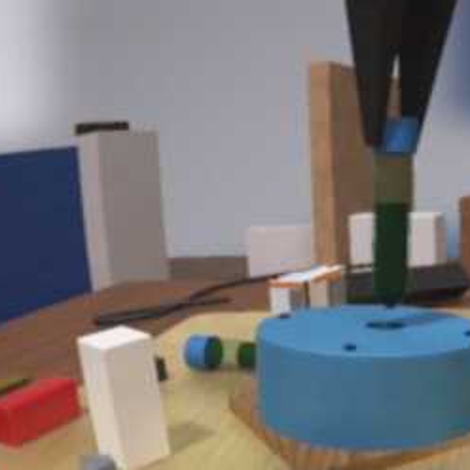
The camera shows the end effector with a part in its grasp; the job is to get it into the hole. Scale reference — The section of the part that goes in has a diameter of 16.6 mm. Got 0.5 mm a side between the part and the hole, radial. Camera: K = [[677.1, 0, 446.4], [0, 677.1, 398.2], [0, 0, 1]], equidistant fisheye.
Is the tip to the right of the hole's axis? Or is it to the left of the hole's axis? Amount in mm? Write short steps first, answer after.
Tip at [390, 305], hole at [385, 325]
Gap along the axis ≈ 9.4 mm
Pushed straight in, it lands at [389, 326]
Its miss has a component of 4.1 px right
Scale that way ≈ 2.27 px/mm
Offset = 4.1 / 2.27 = 1.8 mm
Final answer: 1.8 mm right
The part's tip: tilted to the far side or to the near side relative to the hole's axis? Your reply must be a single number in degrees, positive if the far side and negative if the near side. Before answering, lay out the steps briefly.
If it were straight, the part would be seen about 80° from end-on
It's seen about 81° from end-on
Its back end leans 81 - 80 = 1° to the far side, so its tip points to the near side
Final answer: -1
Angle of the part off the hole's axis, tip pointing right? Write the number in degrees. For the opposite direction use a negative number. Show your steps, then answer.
Tip at [390, 305]
50 mm back along its center line: [392, 190]
If it were straight, that would be at [394, 190]
The difference has a component of 1.8 px left
At about 2.36 px/mm, that's 1.8 / 2.36 = 0.8 mm
Its back end leans asin(0.8 / 50) = 1° that way, so its tip points right
Final answer: 1
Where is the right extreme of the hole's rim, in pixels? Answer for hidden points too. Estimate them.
[405, 325]
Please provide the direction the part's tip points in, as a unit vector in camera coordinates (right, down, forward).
[-0.03, 0.96, 0.29]
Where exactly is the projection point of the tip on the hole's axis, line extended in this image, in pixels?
[386, 304]
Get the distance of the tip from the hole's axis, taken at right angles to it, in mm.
2.3
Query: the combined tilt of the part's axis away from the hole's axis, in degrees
2
